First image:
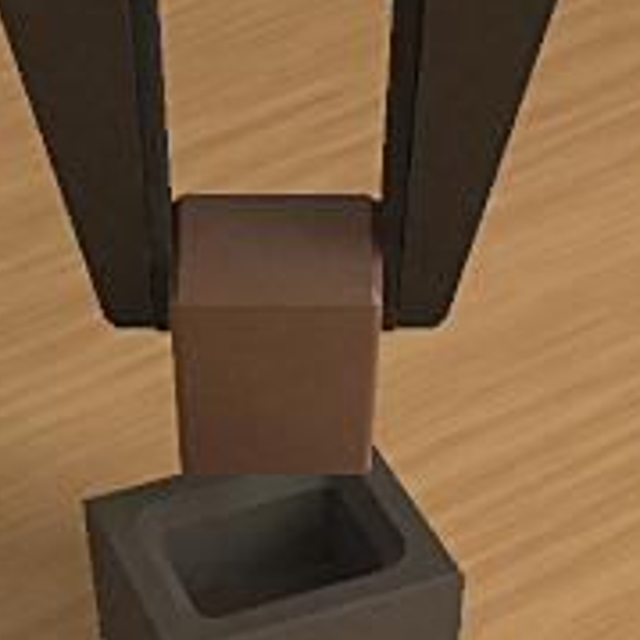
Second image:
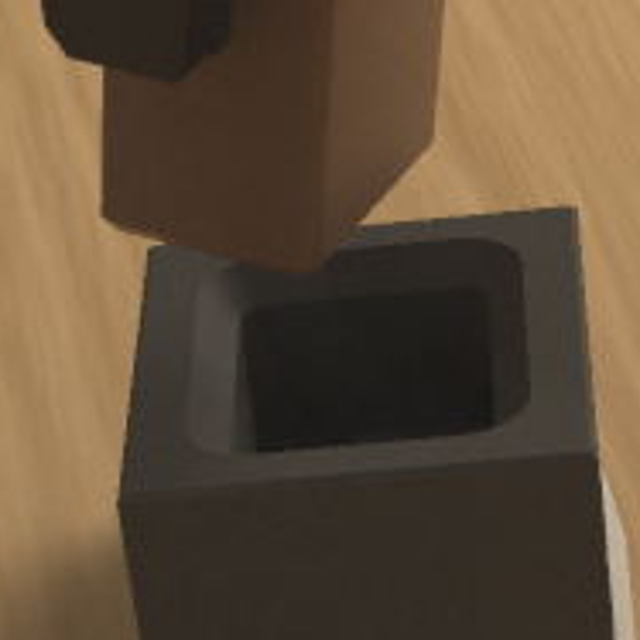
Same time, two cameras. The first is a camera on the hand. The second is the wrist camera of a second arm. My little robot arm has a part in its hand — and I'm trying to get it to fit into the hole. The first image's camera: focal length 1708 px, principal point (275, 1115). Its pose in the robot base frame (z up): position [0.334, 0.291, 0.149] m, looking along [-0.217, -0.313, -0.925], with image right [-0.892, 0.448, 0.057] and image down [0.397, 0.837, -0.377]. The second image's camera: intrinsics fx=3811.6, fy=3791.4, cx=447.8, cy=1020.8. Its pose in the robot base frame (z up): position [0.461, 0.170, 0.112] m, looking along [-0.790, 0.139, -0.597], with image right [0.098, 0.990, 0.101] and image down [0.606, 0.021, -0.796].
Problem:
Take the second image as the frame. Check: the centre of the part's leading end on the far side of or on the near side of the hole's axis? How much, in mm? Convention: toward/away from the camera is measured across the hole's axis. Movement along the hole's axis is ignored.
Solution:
Far side, 3 mm
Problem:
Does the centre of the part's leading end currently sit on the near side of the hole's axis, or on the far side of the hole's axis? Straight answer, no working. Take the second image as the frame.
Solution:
Far side
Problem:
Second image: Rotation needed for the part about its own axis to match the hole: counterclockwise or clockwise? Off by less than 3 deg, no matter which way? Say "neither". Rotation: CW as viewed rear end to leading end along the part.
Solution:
Counterclockwise
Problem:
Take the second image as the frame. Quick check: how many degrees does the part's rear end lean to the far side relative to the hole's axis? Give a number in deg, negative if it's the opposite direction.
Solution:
-3.7
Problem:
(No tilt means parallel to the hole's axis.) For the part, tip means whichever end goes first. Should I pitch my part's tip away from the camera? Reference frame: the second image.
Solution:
No.
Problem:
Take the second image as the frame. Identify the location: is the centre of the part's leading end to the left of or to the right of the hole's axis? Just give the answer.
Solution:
Left
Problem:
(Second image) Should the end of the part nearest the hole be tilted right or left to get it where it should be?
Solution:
right
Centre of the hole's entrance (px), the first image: (269, 534)
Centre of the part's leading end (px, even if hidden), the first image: (275, 430)
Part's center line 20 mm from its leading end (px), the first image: (275, 246)
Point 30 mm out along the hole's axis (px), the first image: (262, 225)
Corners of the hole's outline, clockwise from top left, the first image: (151, 515), (333, 466), (391, 552), (201, 607)
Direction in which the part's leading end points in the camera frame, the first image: [0.00, 0.38, 0.92]
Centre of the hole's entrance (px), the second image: (359, 341)
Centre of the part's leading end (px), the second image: (269, 191)
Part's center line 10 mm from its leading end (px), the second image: (278, 14)
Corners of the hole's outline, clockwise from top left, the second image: (235, 275), (485, 251), (492, 414), (222, 439)
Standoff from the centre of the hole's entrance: 8 mm
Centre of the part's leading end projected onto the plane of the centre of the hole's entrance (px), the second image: (288, 329)
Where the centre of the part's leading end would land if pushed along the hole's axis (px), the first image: (277, 504)
